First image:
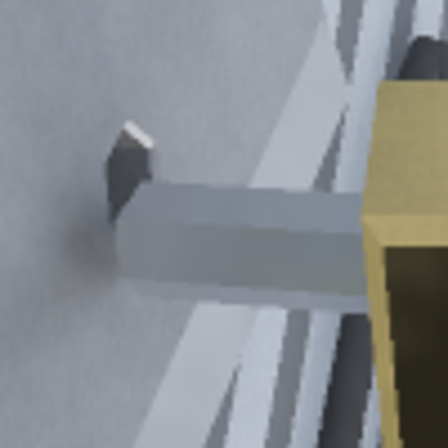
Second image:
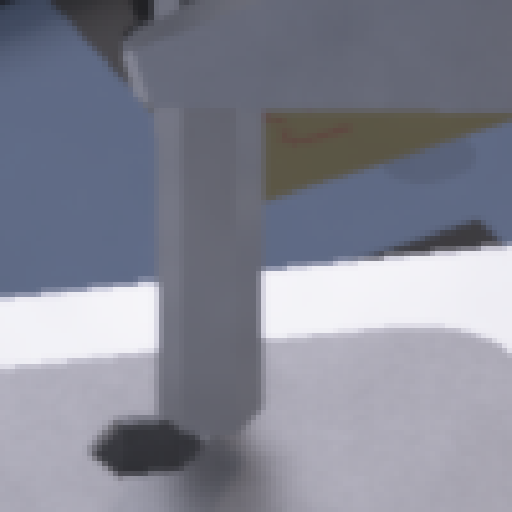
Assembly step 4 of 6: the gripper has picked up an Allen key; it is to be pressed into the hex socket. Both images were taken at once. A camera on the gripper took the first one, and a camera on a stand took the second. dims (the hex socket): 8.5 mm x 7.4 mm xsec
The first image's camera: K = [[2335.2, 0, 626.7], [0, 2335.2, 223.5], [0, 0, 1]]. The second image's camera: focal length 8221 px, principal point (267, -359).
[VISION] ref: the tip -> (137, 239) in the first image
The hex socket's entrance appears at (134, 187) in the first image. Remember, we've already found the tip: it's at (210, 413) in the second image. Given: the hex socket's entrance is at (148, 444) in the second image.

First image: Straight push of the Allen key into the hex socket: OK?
Not yet. Swing the Allen key's tail end 4 deg up in the image and 4 deg away from the camera, pivoting on its tip. Turn it 2 deg counterclockwise, as seen from its tail end. Shift the Allen key 3.5 mm up in the image and 3.5 mm away from the camera. Then push it straight in.
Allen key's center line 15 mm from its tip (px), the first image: (339, 252)
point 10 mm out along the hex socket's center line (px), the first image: (269, 185)
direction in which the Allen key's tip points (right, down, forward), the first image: [-0.95, -0.06, 0.31]
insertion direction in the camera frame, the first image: [-0.97, 0.01, 0.24]
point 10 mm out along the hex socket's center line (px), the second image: (133, 333)
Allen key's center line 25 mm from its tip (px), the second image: (209, 129)
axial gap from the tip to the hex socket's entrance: 1.9 mm
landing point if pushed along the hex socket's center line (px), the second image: (213, 434)
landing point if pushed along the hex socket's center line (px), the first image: (112, 239)
